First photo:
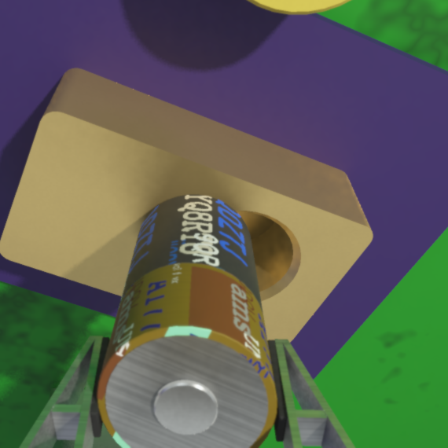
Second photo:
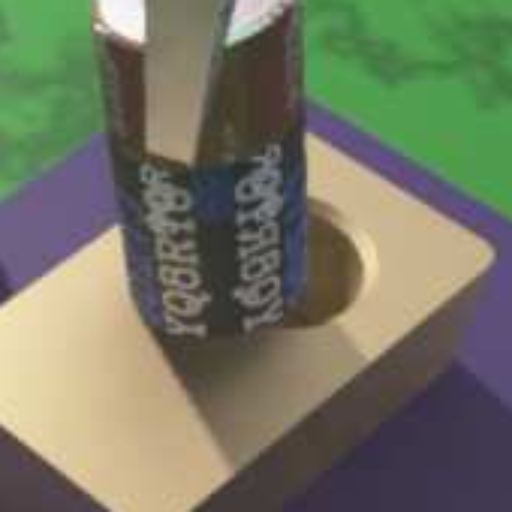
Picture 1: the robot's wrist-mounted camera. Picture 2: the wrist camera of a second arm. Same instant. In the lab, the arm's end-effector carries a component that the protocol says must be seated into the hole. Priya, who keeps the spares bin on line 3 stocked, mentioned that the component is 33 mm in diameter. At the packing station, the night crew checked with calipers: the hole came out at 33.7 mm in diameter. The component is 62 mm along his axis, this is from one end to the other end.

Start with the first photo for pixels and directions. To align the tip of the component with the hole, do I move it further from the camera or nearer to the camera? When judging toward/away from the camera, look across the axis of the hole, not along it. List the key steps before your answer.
The first photo: tip at (194, 246), hole at (237, 260)
The second photo: tip at (218, 275), hole at (277, 256)
Let g be the gap along the axis, d the offset away from the first photo's camera, and s the offset to the right in the first photo
s ≈ -12.6 mm
In the first photo it looks -4.9 mm out along the axis: 0.68 g + 0.74 d + 0.04 s = -4.9
In the second photo it looks -9.6 mm across the axis (right is positive): 1.0 d + 0.02 s = -9.6
Solving: g = 3.7 mm, d = -9.3 mm
Final answer: further
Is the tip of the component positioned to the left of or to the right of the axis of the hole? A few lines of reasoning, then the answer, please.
Tip at (194, 246), hole at (237, 260)
Gap along the axis ≈ 3.7 mm
Pushed straight in, it lands at (194, 238)
Its miss has a component of 42.3 px to the left
Scale that way ≈ 3.37 px/mm
Offset = 42.3 / 3.37 = 12.6 mm
Final answer: left
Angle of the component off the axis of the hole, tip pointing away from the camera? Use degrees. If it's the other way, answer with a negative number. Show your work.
Tip at (194, 246)
50 mm back along its center line: (188, 364)
If it were straight, that would be at (195, 405)
The difference has a component of 36.0 px nearer to the camera
At about 3.12 px/mm, that's 36.0 / 3.12 = 11.5 mm
Its tail end leans asin(11.5 / 50) = 13° that way, so its tip points further from the camera
Final answer: 13
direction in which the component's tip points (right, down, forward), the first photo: [0.07, -0.30, 0.95]
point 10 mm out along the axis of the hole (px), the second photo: (288, 217)
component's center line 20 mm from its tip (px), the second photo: (210, 191)
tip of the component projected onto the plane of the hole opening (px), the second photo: (214, 290)
